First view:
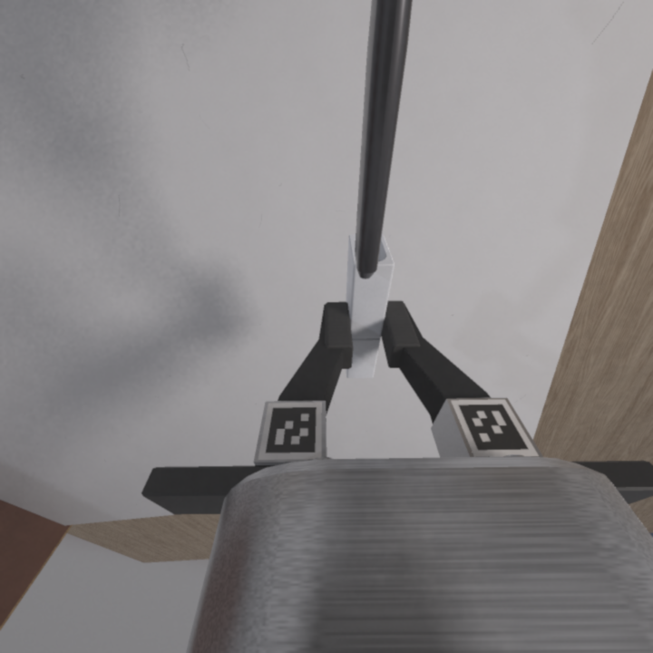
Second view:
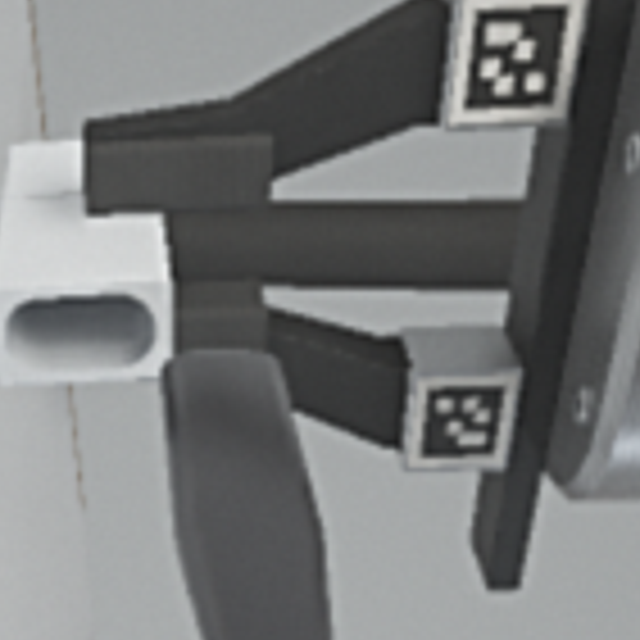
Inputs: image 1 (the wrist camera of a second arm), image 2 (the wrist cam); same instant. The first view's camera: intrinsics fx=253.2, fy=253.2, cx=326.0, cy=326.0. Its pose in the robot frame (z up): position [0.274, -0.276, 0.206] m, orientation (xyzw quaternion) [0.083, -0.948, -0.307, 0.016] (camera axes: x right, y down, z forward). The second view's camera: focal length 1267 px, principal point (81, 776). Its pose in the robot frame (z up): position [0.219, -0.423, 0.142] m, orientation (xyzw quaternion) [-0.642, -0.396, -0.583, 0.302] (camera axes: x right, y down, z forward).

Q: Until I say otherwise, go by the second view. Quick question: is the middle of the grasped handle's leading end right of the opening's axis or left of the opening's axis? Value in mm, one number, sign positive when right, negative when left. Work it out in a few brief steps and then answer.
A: Leading end at (217, 362), opening at (79, 333)
Gap along the axis ≈ 1.9 mm
Pushed straight in, it lands at (216, 357)
Its miss has a component of 134.1 px right
Scale that way ≈ 7.41 px/mm
Offset = 134.1 / 7.41 = 18.1 mm
Answer: +18.1
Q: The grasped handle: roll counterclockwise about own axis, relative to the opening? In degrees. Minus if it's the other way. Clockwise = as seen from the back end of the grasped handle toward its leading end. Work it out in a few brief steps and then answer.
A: Across its leading end, its midline runs from (181, 363) to (253, 362)
Matched to the opening, that would run from (181, 364) to (253, 360)
So it's rolled about 2° clockwise
Answer: -2
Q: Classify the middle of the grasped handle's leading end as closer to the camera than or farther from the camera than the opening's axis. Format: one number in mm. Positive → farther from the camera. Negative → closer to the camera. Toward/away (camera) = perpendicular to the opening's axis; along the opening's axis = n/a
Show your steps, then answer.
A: The second view: leading end at (217, 362), opening at (79, 333)
The first view: leading end at (364, 270), opening at (369, 247)
Let g be the gap along the axis, d the offset away from the second view's camera, and s the offset to the right in the second view
s ≈ 18.1 mm
In the second view it looks 3.3 mm out along the axis: 0.37 g + 0.92 d - 0.12 s = 3.3
In the first view it looks -6.8 mm out along the axis: 0.89 g - 0.1 d - 0.44 s = -6.8
Solving: g = 1.9 mm, d = 5.2 mm
Answer: +5.2
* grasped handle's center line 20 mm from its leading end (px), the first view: (370, 202)
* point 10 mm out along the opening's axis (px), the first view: (372, 220)
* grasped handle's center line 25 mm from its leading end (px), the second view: (232, 448)
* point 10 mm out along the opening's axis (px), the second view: (79, 364)
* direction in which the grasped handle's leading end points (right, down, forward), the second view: [0.01, -0.66, 0.75]
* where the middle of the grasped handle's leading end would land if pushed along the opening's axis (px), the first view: (363, 275)
